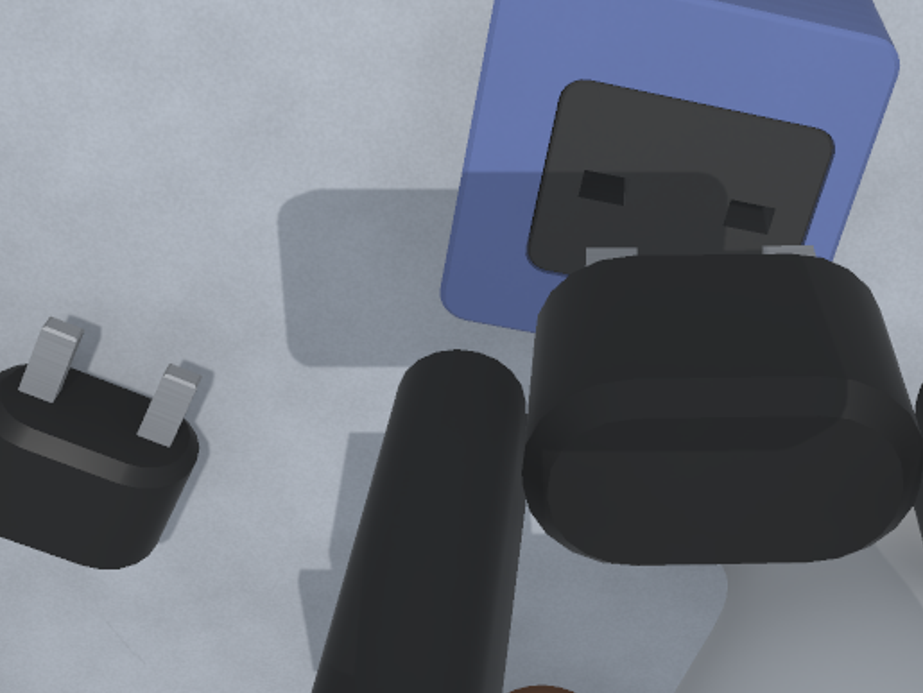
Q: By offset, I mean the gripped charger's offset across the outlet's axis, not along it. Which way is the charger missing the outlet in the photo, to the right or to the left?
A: It's missing it to the right.
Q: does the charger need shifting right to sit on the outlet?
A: no
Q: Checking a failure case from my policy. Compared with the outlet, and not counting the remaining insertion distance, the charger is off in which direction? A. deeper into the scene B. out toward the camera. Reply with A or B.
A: B
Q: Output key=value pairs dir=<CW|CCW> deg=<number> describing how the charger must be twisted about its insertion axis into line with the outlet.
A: dir=CW deg=13
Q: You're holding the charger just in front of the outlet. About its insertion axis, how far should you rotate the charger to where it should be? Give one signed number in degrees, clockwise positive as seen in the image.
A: +13°
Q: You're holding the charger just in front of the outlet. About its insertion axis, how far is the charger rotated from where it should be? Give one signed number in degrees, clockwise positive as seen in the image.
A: -13°
